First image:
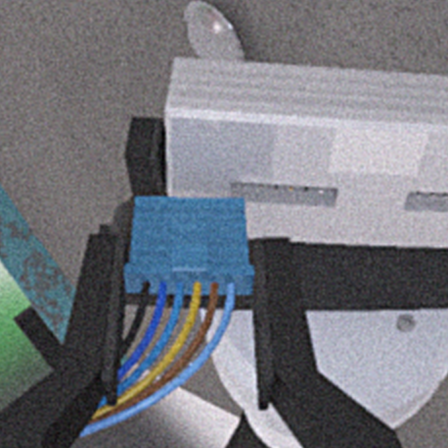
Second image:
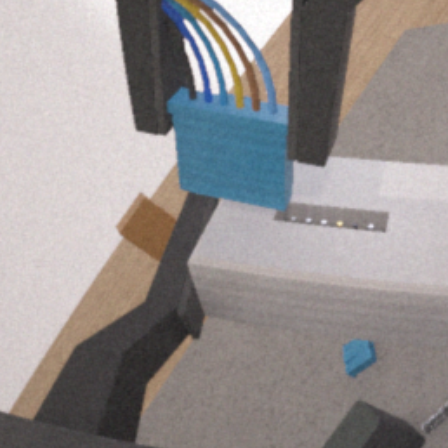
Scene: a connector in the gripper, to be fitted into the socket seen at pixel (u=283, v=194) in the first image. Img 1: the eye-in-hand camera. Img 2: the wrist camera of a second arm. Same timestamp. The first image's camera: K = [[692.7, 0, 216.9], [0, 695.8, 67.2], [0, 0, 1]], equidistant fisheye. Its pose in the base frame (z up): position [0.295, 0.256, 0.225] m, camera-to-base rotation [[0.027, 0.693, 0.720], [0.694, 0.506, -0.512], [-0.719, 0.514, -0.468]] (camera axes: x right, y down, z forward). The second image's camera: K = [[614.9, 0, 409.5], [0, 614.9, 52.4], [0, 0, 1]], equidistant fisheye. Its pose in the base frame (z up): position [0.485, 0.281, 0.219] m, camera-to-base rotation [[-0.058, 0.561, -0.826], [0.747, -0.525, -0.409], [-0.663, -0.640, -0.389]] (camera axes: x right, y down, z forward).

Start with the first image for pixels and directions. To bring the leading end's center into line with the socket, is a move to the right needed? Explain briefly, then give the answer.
Leading end at (190, 205), socket at (283, 194)
Gap along the axis ≈ 3.8 mm
Pushed straight in, it lands at (191, 191)
Its miss has a component of 91.8 px to the left
Scale that way ≈ 5.05 px/mm
Offset = 91.8 / 5.05 = 18.2 mm
Answer: Yes
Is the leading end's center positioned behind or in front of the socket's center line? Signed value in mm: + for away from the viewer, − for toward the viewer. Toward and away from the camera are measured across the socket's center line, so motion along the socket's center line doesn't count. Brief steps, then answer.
The first image: leading end at (190, 205), socket at (283, 194)
The second image: leading end at (235, 193), socket at (331, 216)
Let g be the gap along the axis, d the offset away from the first image's camera, and s the offset to the right in the first image
s ≈ -18.2 mm
In the first image it looks 2.3 mm out along the axis: 0.75 g + 0.66 d + 0.06 s = 2.3
In the second image it looks 5.4 mm out along the axis: 0.75 g - 0.64 d - 0.16 s = 5.4
Solving: g = 3.9 mm, d = 0.7 mm
Answer: 0.7
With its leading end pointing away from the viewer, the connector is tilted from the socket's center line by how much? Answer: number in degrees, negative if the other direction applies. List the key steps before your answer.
Leading end at (190, 205)
10 mm back along its center line: (189, 245)
If it were straight, that would be at (184, 246)
The difference has a component of 1.6 px toward the viewer
At about 3.24 px/mm, that's 1.6 / 3.24 = 0.5 mm
Its back end leans asin(0.5 / 10) = 3° that way, so its leading end points away from the viewer
Answer: 3
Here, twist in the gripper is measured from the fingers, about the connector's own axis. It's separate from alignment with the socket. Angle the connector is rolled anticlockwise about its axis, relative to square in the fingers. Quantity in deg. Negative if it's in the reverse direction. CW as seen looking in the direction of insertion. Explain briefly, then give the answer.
Across its leading end, its midline runs from (136, 204) to (243, 206)
Square in the fingers, that would run from (136, 204) to (243, 206)
So it's rolled about 0°
Answer: 0
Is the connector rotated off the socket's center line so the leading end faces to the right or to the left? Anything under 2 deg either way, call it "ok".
Left
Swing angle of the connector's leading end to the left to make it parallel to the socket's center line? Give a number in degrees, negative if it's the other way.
-5
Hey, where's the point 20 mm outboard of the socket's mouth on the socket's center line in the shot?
(282, 278)
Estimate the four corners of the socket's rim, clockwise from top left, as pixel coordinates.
(230, 181), (339, 188), (334, 207), (229, 201)
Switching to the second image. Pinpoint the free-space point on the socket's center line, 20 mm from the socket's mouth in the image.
(325, 127)
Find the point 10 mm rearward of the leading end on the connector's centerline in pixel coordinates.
(233, 149)
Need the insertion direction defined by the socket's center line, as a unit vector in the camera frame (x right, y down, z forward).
[-0.02, 0.90, 0.44]
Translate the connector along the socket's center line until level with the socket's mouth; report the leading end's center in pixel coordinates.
(238, 208)
